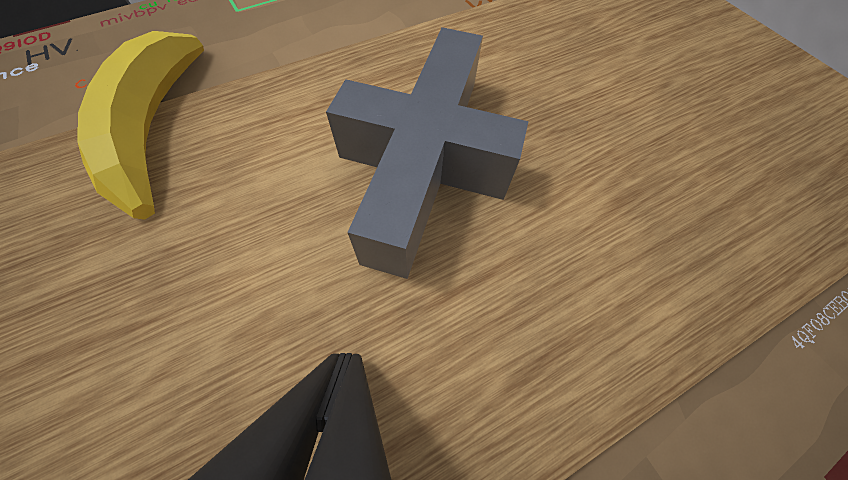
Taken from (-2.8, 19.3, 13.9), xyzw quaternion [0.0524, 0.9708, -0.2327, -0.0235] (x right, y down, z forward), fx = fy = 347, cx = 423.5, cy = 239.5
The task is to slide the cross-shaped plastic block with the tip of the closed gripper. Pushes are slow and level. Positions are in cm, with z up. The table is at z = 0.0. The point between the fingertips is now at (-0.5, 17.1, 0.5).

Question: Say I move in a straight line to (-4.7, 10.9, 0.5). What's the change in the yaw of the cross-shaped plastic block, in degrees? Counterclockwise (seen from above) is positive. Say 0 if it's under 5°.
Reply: 13
